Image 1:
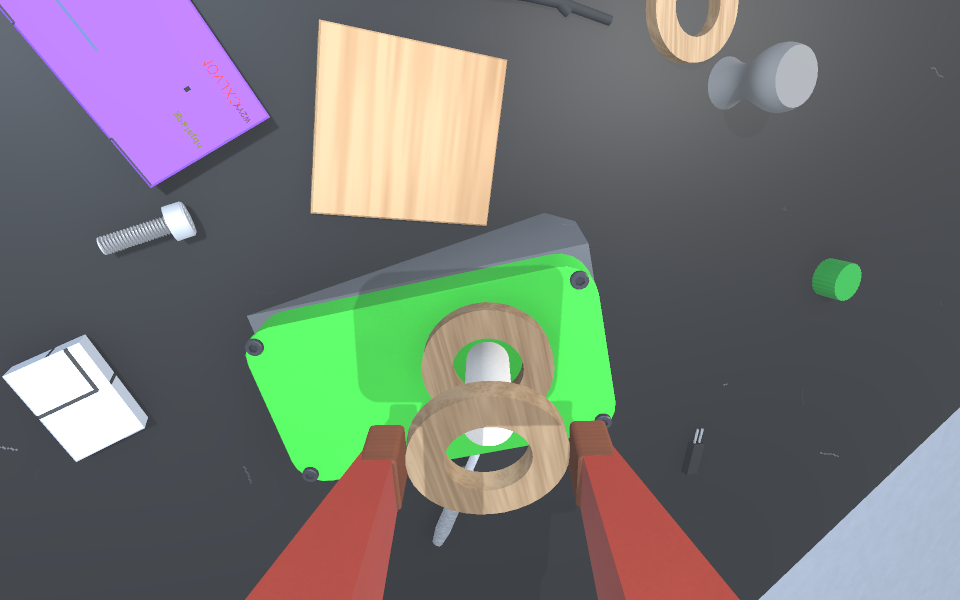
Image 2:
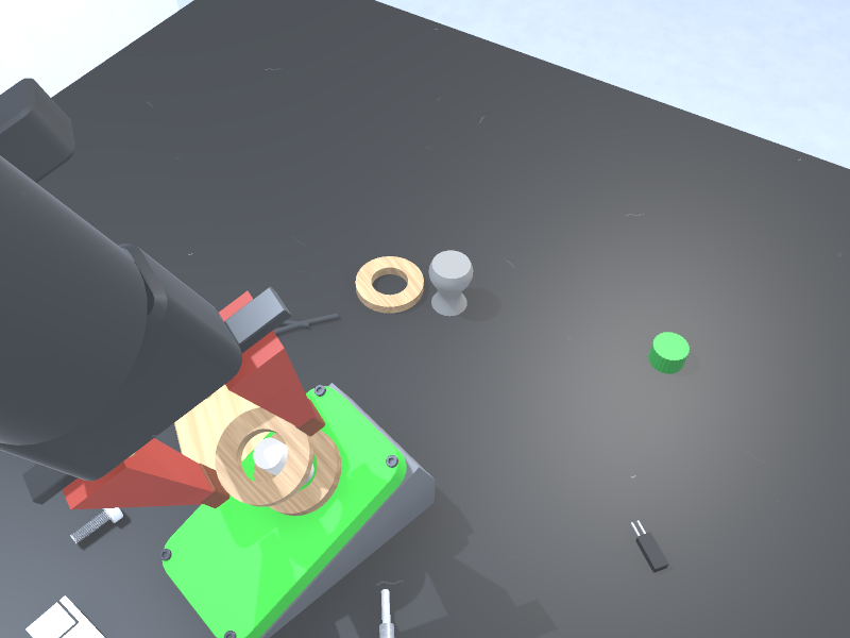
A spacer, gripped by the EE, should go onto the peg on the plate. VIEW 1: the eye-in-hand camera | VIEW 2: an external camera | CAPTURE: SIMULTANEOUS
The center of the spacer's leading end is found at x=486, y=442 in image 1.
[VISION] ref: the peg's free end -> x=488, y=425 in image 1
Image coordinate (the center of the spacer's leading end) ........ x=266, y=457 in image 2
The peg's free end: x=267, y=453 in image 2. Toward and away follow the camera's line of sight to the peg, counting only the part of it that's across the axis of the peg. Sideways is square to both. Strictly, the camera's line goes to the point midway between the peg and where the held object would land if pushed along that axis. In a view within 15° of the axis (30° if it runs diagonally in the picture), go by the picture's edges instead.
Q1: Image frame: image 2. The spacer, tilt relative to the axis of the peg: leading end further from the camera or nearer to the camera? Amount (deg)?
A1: 9° further

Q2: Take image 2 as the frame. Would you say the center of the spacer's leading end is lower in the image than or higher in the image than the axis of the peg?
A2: lower

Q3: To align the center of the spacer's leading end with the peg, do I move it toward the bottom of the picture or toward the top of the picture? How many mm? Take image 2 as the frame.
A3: 2.0 mm up

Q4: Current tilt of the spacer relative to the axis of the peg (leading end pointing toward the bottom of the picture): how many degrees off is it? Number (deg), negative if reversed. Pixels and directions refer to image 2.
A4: 0

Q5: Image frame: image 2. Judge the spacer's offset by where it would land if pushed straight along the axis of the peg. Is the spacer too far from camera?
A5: No

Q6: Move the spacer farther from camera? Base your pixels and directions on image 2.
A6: Yes

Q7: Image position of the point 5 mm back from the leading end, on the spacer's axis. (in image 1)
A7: x=487, y=455

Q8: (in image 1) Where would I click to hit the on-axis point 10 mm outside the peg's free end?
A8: x=488, y=448

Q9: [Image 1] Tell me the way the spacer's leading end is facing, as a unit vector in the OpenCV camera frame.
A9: [-0.06, -0.51, 0.86]

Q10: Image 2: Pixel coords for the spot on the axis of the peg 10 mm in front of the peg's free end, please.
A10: x=258, y=447

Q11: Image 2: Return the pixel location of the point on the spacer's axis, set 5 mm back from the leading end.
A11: x=263, y=455

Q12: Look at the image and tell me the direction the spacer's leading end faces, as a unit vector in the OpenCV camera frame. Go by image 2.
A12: [0.16, 0.32, 0.94]

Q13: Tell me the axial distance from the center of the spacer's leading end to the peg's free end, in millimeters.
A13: 3.4

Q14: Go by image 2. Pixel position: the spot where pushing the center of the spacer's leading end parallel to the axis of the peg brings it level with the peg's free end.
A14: x=269, y=459

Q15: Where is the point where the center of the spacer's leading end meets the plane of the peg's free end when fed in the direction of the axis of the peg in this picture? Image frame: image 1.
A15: x=486, y=434

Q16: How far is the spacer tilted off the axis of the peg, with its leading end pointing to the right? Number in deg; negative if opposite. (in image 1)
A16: -4

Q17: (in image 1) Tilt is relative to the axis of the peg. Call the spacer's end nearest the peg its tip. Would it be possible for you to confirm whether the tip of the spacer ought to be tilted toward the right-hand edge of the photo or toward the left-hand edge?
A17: It ought to be tilted toward the right-hand edge.
